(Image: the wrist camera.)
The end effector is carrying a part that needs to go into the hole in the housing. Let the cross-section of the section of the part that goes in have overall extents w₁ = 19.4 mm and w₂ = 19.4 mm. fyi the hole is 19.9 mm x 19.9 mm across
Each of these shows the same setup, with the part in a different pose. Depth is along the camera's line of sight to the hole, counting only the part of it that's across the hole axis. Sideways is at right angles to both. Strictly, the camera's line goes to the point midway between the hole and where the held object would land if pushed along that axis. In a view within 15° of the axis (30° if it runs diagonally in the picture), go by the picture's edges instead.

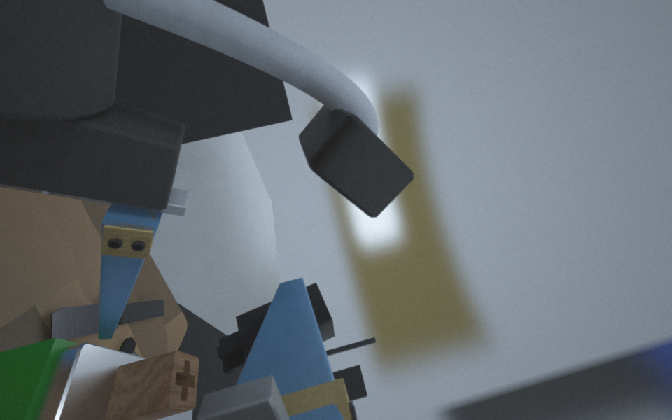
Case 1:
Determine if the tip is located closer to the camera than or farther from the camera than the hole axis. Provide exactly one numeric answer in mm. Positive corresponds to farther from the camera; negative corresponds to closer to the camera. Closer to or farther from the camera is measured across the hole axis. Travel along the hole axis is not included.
+2.1

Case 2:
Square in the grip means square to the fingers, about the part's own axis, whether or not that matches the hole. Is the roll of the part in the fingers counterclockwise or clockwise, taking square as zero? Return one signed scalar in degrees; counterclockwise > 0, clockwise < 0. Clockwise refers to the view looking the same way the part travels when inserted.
+31

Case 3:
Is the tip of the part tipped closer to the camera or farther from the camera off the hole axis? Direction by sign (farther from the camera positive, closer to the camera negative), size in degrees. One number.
-7

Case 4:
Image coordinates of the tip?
x=222, y=356

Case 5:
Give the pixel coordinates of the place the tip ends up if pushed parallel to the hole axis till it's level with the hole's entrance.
x=187, y=366

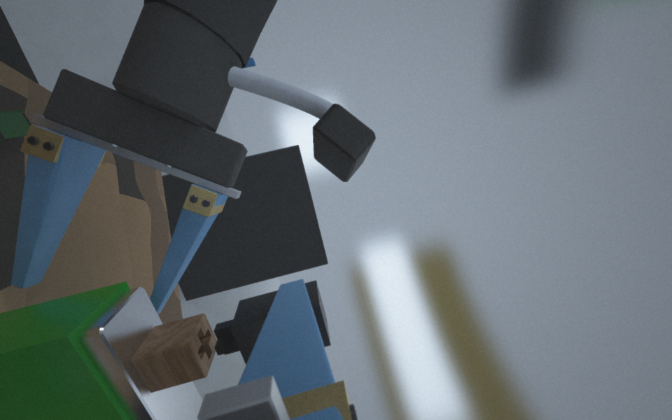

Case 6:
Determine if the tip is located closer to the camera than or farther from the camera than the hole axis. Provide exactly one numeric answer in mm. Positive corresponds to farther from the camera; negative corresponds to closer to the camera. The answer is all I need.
0.0

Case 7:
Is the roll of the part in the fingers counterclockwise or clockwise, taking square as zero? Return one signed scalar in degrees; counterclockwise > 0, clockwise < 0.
0

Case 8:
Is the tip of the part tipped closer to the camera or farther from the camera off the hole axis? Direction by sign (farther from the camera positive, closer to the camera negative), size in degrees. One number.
0

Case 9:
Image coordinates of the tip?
x=220, y=339

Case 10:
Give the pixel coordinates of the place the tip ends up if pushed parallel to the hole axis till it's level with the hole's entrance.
x=205, y=343
